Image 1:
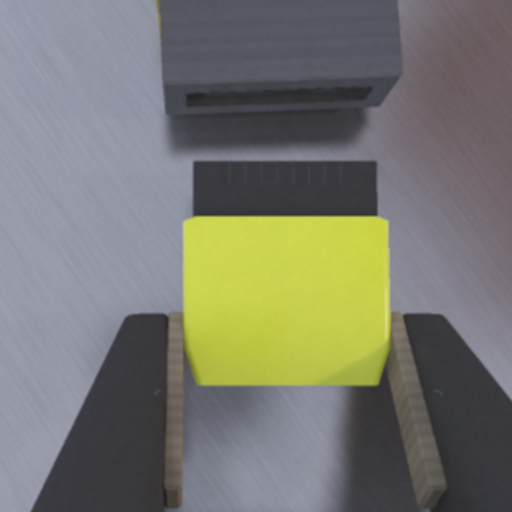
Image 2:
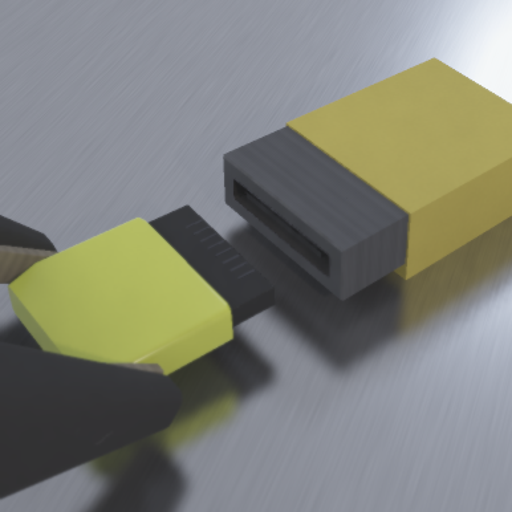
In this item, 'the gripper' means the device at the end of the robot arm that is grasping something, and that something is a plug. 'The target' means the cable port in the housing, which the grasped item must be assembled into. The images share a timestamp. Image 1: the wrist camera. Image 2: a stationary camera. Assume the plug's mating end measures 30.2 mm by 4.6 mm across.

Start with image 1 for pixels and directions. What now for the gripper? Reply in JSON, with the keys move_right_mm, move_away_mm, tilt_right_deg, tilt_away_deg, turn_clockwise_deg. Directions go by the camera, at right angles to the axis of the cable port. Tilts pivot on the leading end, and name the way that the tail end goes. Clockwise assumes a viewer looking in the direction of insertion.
{"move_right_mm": -0.2, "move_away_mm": -0.1, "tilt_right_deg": 3, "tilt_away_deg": -1, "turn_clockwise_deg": 1}
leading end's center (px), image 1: (283,164)
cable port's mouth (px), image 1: (277,96)
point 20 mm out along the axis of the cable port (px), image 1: (284,212)
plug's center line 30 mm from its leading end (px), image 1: (284,343)
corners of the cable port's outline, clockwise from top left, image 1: (186,93), (373,86), (365,99), (186,106)
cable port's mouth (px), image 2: (279,226)
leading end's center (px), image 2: (230,252)
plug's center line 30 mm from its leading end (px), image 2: (83,325)
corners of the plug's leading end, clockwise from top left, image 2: (188,203), (275,286), (276,304), (189,221)
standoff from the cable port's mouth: 11.8 mm
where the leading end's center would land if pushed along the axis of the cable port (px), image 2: (280,226)
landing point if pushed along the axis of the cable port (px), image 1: (279,96)

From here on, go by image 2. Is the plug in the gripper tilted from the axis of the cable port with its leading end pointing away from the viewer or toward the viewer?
toward

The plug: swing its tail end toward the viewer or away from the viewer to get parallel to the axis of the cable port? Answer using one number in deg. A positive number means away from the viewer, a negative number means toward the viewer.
-3
